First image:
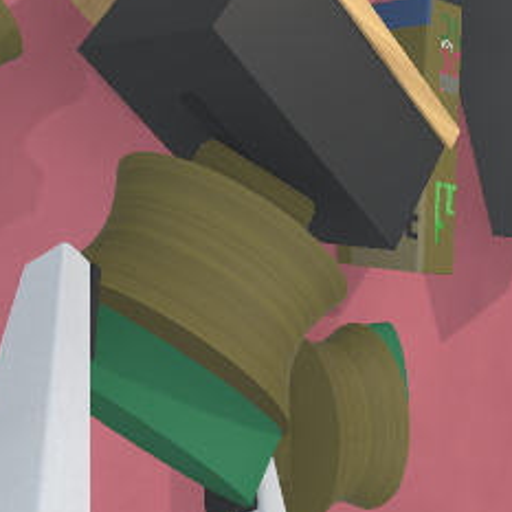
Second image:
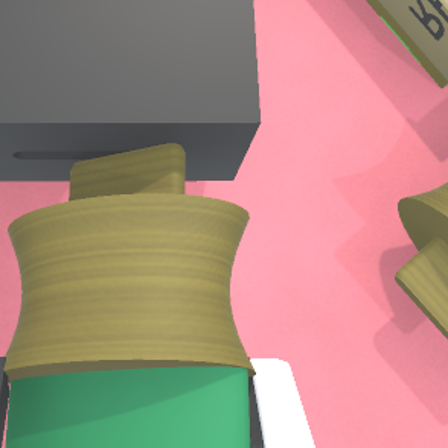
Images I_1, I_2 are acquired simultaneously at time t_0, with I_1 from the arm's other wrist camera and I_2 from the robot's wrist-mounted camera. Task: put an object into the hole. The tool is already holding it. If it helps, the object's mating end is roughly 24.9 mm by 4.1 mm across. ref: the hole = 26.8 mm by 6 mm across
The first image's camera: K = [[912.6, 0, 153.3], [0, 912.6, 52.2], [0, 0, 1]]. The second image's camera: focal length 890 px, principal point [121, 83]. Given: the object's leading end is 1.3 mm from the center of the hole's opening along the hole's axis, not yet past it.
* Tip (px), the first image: [259, 173]
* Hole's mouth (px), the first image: [223, 138]
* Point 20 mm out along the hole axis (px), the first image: [170, 221]
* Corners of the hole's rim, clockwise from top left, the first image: [173, 92], [193, 90], [272, 183], [251, 182]
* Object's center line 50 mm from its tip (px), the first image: [133, 407]
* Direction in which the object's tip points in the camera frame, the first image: [0.47, -0.68, 0.56]
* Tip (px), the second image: [126, 156]
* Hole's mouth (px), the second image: [80, 155]
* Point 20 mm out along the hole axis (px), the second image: [79, 257]
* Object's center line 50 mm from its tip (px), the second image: [119, 436]
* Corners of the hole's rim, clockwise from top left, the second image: [11, 151], [148, 151], [148, 159], [15, 159]
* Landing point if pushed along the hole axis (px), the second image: [126, 150]
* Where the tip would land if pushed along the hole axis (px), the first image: [263, 168]
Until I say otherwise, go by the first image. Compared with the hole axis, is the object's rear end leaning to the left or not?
No
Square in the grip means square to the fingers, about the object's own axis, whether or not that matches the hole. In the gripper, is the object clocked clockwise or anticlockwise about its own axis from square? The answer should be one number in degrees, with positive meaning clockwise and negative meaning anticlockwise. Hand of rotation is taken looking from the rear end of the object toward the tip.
-32
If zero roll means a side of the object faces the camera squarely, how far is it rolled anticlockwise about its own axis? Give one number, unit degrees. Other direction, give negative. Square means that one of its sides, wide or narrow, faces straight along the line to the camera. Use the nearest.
-6
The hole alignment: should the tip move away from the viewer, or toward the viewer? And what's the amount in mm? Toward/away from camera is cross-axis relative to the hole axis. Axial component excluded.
Toward, 2.1 mm
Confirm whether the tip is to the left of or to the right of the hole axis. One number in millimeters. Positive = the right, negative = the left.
9.4
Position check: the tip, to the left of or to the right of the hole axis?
Right
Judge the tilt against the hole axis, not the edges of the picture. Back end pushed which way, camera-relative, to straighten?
Away from the camera.
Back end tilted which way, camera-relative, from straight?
Toward the camera.
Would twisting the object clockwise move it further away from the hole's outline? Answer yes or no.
No
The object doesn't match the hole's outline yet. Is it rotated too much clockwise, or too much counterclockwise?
It's rotated too much counterclockwise.
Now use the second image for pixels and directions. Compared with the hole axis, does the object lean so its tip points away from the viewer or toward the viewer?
Away
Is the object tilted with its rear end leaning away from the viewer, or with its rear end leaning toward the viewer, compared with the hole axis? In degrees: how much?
Toward, 6°
